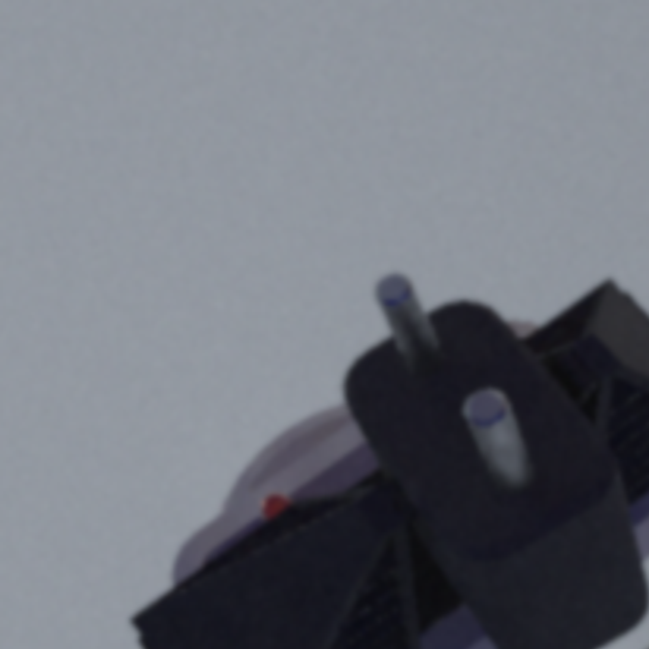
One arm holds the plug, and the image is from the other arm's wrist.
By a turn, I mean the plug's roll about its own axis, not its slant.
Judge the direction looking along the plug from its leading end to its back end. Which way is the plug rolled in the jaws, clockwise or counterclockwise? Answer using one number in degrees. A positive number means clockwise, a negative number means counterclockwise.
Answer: 9
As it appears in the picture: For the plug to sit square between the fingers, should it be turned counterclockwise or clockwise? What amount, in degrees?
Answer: 9 deg counterclockwise
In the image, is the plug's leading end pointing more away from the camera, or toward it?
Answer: toward
